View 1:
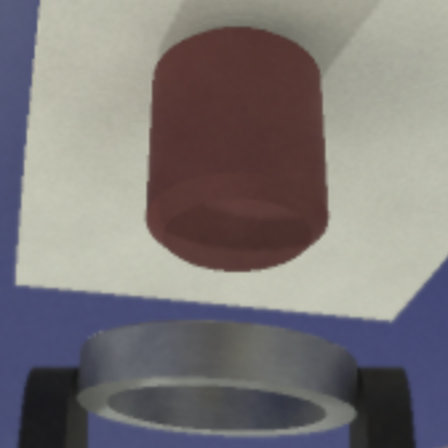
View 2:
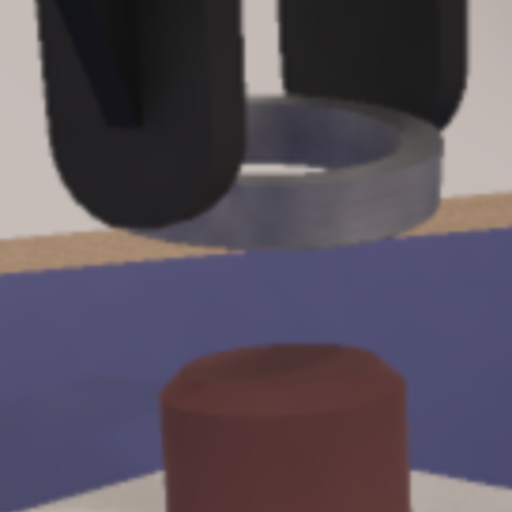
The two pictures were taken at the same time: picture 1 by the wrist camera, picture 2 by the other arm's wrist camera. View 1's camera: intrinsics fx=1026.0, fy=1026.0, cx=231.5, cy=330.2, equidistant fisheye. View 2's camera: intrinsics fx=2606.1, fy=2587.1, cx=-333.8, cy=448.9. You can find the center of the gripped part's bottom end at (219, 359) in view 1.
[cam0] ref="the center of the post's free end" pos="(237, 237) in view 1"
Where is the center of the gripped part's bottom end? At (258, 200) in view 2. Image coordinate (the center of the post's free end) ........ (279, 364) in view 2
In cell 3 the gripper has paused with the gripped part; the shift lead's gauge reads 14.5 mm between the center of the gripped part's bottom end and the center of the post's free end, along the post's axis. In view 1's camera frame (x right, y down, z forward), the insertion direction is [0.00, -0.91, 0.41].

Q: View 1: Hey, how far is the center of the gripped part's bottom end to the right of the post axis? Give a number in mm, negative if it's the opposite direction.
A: -2.0
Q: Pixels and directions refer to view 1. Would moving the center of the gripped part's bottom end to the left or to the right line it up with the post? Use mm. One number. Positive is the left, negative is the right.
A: -2.0
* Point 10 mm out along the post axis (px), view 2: (273, 249)
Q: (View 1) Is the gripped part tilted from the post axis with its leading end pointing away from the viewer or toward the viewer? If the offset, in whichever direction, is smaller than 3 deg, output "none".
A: Toward
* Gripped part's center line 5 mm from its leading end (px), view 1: (216, 405)
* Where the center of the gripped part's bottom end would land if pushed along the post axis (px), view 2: (267, 369)
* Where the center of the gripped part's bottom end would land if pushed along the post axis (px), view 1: (219, 238)
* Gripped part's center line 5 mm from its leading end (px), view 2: (260, 142)
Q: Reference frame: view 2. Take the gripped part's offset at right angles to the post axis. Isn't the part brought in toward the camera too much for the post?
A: Yes
